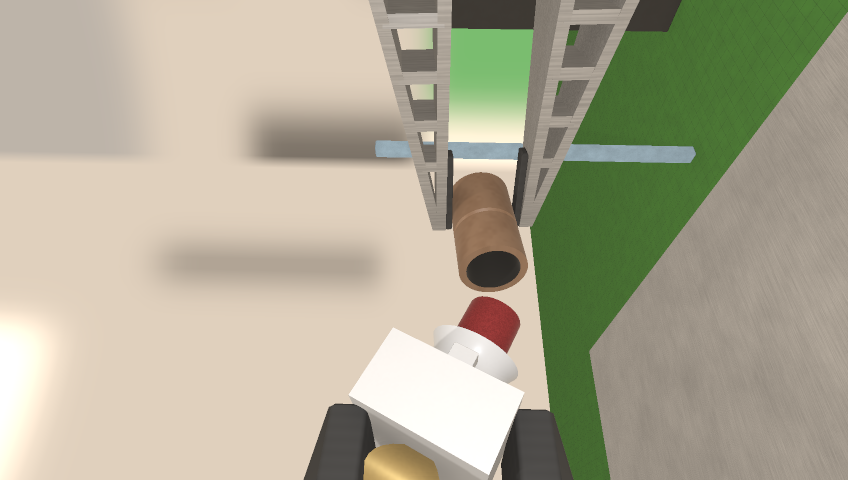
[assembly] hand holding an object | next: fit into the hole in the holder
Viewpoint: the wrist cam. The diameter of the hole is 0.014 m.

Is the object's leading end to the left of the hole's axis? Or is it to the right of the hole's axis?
left

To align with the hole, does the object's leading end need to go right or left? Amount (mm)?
1.4 mm right

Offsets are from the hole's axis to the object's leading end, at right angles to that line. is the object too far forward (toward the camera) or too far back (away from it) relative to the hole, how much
too far back, 1.3 mm

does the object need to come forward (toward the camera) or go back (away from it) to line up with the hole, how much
forward, 1.3 mm

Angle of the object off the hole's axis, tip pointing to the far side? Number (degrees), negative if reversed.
-1

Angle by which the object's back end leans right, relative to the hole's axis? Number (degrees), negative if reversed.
-33

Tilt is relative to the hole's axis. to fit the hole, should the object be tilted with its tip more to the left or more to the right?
left
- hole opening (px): (493, 269)
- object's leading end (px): (495, 313)
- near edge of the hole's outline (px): (489, 251)
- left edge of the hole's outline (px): (466, 275)
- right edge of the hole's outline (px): (520, 264)
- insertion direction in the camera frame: [-0.06, -0.69, 0.72]
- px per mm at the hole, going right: 3.9
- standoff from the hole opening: 12.4 mm
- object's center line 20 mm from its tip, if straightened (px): (510, 390)
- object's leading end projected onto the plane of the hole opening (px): (488, 274)
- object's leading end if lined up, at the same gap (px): (501, 308)
